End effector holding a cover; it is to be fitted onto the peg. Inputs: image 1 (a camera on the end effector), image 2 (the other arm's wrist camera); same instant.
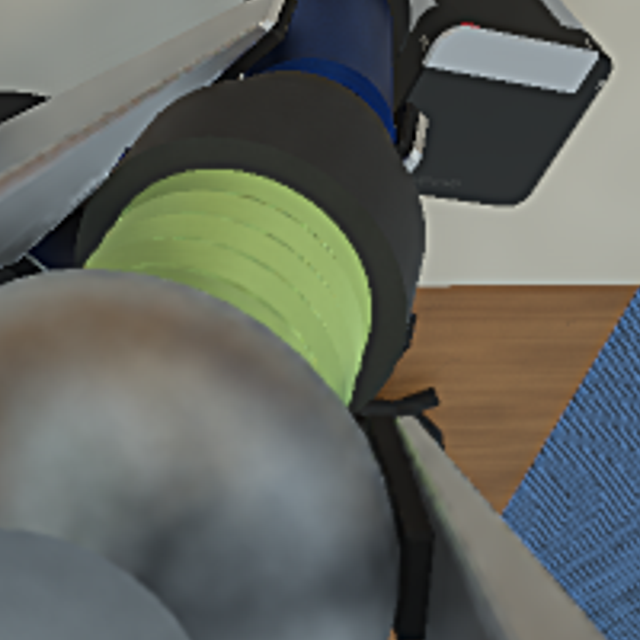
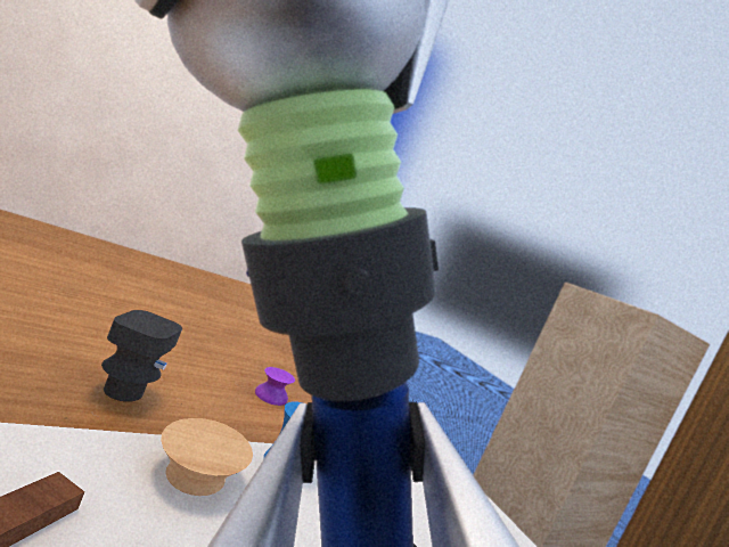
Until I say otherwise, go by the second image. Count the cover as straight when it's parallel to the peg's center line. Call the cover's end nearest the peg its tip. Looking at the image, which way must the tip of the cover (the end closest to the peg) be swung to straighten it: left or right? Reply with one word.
left
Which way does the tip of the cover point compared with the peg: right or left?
Right
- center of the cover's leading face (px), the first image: (296, 163)
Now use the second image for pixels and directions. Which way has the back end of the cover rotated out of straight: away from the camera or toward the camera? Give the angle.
Toward the camera, 6°
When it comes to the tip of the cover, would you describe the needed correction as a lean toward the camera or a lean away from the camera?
Toward
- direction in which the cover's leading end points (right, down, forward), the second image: [0.15, 0.96, 0.24]
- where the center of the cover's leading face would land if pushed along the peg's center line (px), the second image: (359, 384)
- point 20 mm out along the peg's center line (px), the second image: (355, 298)
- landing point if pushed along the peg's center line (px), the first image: (298, 151)
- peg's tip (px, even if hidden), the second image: (359, 380)
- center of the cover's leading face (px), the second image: (358, 368)
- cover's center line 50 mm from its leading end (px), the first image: (193, 376)
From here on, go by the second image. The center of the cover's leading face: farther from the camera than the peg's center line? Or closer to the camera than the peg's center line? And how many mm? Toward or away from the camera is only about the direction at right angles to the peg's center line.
closer, 2.6 mm
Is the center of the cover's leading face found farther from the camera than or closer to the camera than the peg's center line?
closer
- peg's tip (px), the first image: (310, 139)
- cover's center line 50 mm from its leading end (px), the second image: (321, 146)
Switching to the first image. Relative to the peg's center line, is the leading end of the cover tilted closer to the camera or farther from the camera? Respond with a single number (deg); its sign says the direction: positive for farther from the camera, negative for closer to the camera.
-1
